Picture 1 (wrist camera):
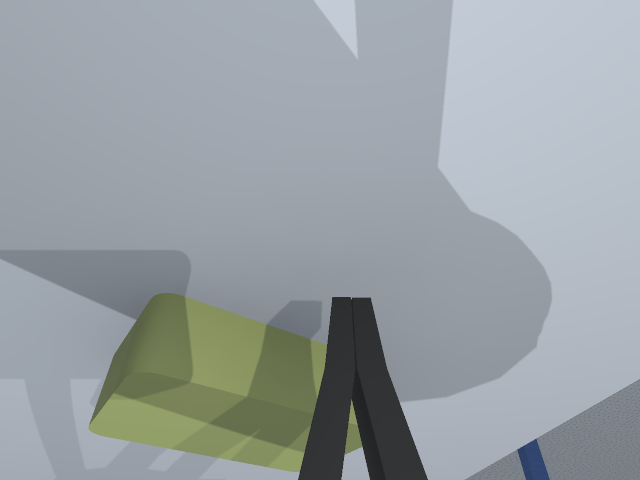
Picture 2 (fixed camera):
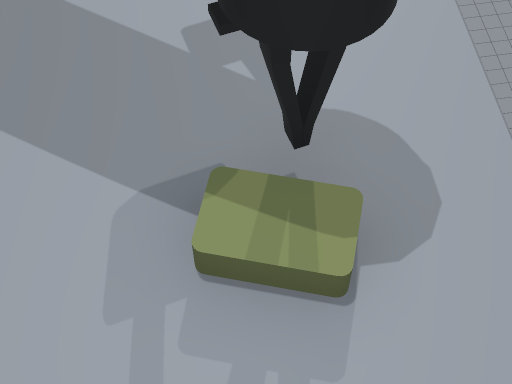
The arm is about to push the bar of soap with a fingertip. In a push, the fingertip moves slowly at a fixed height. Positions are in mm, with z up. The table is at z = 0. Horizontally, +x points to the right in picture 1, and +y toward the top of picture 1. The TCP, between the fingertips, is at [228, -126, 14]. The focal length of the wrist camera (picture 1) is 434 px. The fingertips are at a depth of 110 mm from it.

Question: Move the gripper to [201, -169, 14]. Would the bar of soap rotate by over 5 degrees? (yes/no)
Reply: no

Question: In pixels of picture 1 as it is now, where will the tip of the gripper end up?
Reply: [260, 387]

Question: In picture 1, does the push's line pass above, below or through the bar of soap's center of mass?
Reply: Through it
